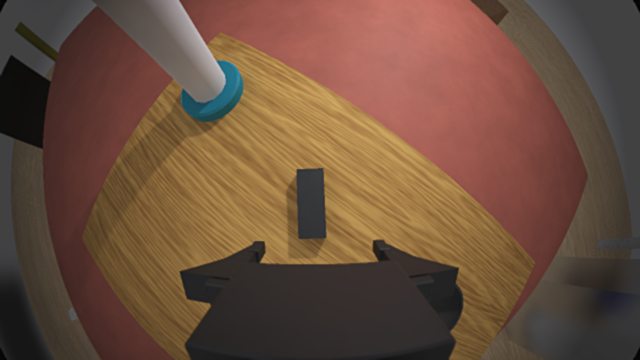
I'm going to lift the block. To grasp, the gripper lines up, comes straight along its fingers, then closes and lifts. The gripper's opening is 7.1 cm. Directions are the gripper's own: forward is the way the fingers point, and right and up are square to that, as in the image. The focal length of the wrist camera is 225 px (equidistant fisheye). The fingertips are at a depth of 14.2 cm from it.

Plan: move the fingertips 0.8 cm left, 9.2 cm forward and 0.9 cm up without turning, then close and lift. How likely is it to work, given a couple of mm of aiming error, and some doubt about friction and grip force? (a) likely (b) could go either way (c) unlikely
b

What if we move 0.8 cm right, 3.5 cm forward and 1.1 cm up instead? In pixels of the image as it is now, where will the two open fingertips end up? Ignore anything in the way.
(283, 217) and (372, 216)

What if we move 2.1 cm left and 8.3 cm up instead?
(230, 121) and (341, 117)

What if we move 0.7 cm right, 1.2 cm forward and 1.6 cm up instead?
(277, 219) and (379, 217)

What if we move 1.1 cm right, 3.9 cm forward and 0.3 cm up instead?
(289, 226) and (374, 224)
